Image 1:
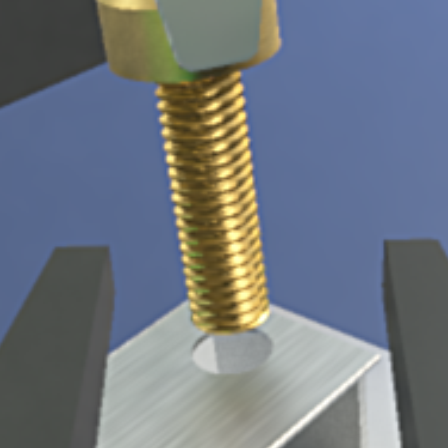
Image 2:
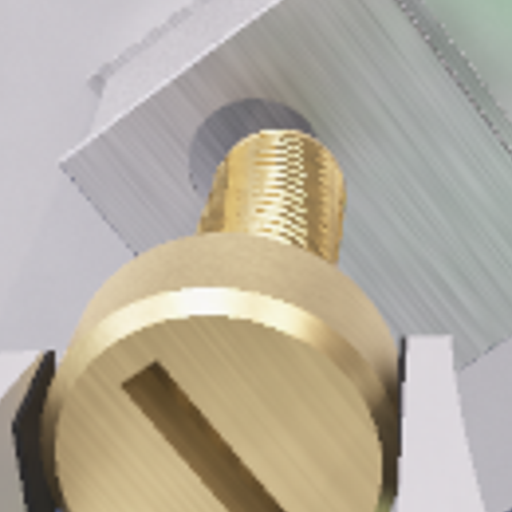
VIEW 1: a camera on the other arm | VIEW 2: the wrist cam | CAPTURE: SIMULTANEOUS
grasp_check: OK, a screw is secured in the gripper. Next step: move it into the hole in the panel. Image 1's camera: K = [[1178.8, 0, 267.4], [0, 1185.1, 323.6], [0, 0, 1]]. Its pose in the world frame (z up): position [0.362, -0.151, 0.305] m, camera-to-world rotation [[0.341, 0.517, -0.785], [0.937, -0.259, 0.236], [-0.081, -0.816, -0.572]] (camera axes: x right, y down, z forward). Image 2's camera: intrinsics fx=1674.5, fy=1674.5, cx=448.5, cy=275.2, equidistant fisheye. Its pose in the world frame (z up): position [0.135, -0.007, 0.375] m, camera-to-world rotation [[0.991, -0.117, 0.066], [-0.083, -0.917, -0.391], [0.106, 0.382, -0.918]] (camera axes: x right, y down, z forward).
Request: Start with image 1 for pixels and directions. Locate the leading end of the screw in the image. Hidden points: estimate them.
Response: (230, 316)
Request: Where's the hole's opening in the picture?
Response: (232, 349)
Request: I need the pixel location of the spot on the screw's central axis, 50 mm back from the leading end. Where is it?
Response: (204, 125)
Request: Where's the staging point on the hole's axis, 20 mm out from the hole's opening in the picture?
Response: (224, 283)
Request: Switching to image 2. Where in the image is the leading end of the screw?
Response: (280, 189)
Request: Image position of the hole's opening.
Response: (255, 163)
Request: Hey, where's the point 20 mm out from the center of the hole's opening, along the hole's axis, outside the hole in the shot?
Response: (255, 207)
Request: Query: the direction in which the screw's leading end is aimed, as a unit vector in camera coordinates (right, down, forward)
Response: [-0.01, -0.38, 0.92]
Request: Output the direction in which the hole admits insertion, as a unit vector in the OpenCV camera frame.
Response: [-0.11, -0.38, 0.92]
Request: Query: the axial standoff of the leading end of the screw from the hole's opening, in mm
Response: 13 mm
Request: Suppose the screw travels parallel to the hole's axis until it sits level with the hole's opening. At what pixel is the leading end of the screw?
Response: (279, 162)
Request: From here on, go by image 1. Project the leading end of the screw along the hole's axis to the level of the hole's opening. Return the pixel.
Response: (235, 357)
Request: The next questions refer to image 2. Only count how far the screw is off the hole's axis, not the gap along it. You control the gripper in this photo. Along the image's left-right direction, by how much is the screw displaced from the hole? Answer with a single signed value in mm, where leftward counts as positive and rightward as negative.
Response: -4 mm
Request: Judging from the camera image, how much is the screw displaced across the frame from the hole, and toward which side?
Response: 4 mm toward the right
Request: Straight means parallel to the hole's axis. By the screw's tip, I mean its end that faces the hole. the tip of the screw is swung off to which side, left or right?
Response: right
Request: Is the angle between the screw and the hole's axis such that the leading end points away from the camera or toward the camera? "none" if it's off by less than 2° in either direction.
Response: none
